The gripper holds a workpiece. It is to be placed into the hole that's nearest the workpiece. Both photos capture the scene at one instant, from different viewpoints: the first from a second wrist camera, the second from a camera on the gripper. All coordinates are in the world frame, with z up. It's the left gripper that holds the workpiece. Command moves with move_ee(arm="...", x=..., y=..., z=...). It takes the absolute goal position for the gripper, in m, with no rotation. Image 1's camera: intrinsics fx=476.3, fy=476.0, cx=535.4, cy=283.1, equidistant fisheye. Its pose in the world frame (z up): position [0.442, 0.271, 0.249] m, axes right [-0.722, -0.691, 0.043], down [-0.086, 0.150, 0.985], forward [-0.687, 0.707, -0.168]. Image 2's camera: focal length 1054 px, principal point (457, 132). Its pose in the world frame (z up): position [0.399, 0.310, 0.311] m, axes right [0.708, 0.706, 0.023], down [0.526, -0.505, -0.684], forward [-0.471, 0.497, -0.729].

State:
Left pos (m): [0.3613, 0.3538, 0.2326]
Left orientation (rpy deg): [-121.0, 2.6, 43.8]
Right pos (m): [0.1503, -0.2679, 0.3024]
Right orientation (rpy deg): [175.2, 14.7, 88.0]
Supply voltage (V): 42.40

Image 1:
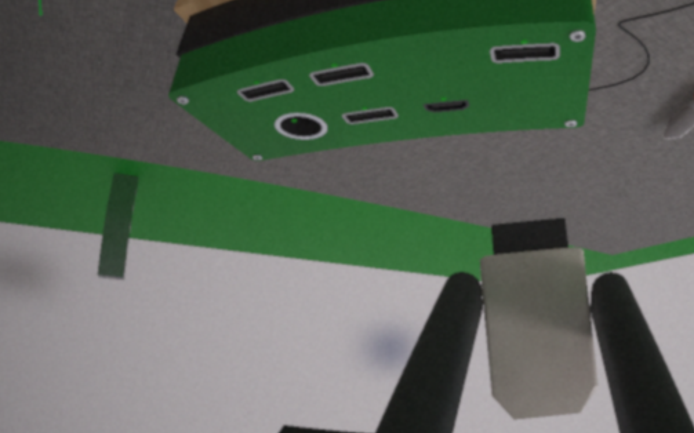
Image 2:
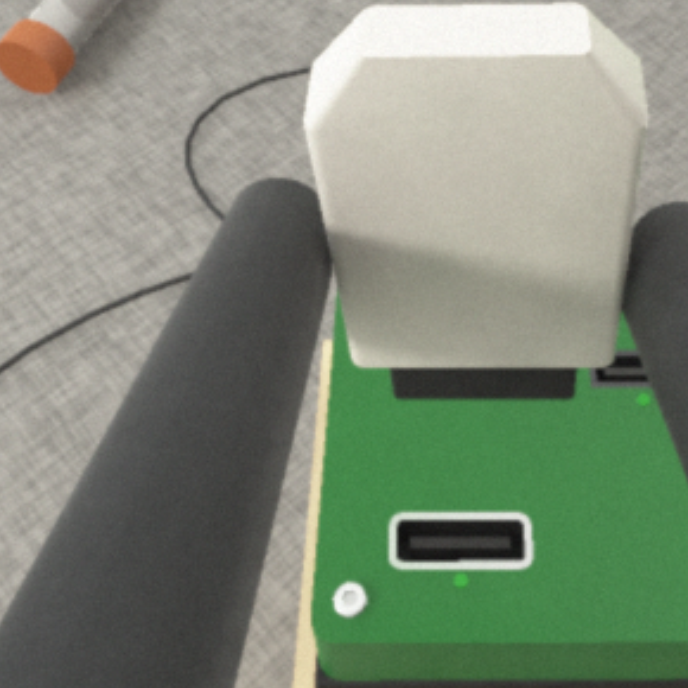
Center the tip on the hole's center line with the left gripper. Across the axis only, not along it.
move_ee(arm="left", x=0.3563, y=0.3575, z=0.2326)
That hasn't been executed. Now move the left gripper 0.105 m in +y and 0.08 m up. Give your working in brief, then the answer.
Now at [0.3613, 0.3538, 0.2326]
Move by [0.0000, 0.1050, 0.0800]
x: 0.3613 + 0.0000 = 0.3613
y: 0.3538 + 0.1050 = 0.4588
z: 0.2326 + 0.0800 = 0.3126
Final answer: move_ee(arm="left", x=0.3613, y=0.4588, z=0.3126)
